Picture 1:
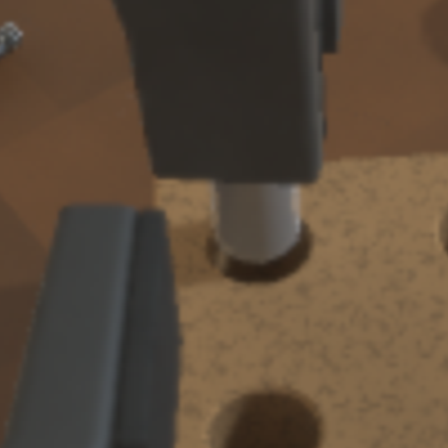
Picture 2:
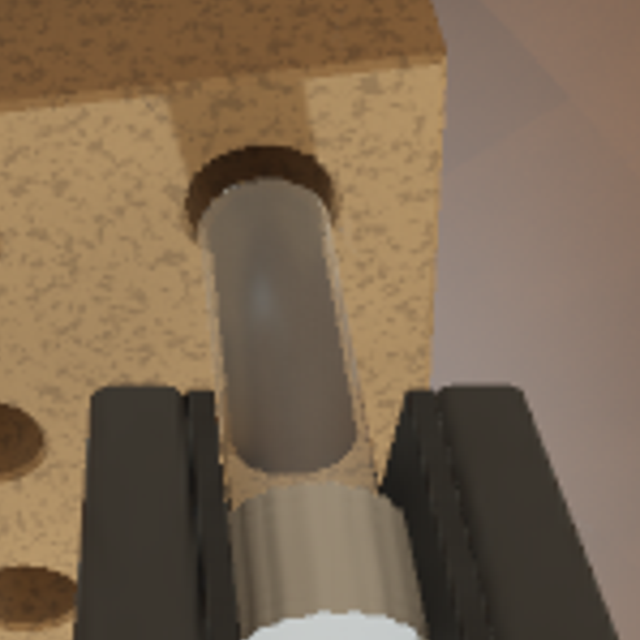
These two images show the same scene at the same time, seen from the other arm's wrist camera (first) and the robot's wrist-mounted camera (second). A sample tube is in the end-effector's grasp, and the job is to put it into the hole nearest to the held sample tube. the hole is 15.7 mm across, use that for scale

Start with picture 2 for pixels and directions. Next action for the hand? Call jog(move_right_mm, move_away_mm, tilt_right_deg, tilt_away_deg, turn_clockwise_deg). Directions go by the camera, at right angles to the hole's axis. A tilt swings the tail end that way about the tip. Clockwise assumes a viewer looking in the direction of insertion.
jog(-0.1, 0.1, 0, 0, 0)
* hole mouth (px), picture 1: [259, 243]
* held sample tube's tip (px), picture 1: [257, 234]
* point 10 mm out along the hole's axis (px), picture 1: [254, 200]
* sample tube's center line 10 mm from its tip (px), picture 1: [253, 189]
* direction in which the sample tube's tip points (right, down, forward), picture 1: [0.04, 0.77, 0.63]
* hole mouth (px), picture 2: [260, 205]
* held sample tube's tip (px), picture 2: [262, 220]
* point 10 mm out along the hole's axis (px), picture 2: [270, 274]
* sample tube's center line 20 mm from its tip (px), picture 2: [284, 368]
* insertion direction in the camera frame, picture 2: [0.00, -0.69, 0.72]
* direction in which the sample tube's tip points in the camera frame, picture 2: [0.00, -0.70, 0.72]
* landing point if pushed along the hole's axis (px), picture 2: [260, 204]
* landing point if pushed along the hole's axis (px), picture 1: [258, 243]
